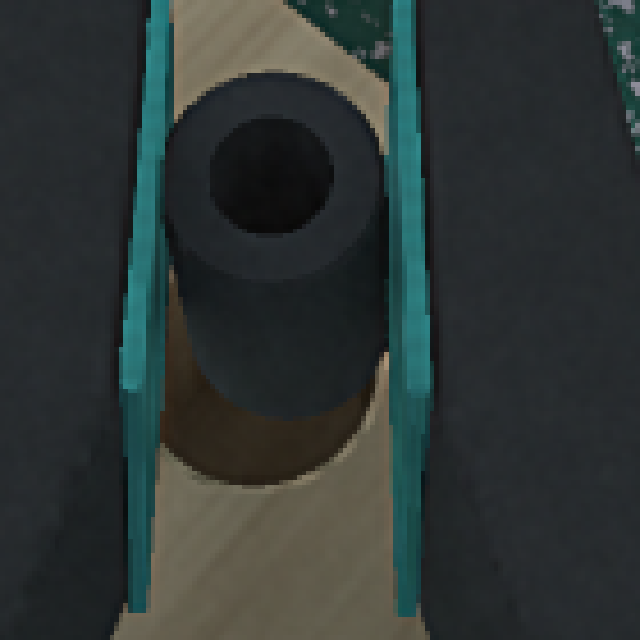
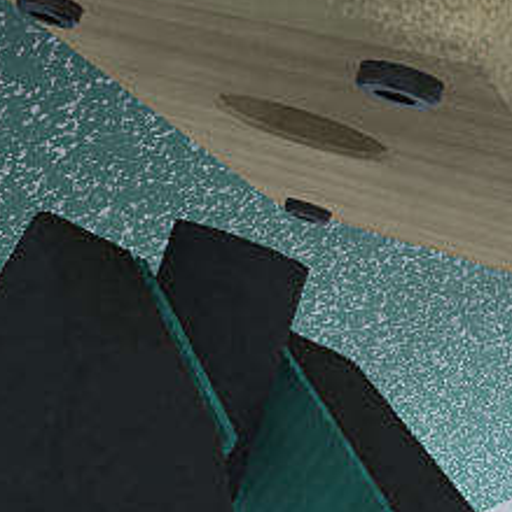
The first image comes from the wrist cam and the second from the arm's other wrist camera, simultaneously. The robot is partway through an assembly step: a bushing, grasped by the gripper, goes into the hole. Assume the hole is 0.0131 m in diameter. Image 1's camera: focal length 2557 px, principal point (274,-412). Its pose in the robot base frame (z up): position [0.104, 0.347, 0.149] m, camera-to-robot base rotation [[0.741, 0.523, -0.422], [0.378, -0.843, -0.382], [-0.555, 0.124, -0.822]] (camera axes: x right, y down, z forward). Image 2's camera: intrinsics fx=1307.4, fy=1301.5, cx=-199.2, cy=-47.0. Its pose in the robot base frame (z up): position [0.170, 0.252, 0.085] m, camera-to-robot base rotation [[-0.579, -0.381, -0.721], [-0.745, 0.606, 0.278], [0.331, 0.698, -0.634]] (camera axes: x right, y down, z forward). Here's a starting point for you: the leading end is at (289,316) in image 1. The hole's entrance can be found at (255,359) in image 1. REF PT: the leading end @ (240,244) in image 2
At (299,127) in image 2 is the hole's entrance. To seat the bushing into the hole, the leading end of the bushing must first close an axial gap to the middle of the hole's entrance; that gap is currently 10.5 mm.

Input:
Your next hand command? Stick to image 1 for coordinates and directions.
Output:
Shift the bushing 2.1 mm left and 1.8 mm away from the camera. Then push it straight in.
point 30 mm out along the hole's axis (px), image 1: (214,132)
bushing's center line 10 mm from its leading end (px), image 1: (279,242)
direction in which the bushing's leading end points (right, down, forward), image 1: [0.05, 0.58, 0.81]
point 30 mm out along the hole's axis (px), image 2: (179,499)
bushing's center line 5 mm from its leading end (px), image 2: (220,306)
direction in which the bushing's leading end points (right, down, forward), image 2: [0.37, -0.91, 0.18]
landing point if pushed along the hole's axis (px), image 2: (282,116)
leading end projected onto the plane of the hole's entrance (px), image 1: (299,385)
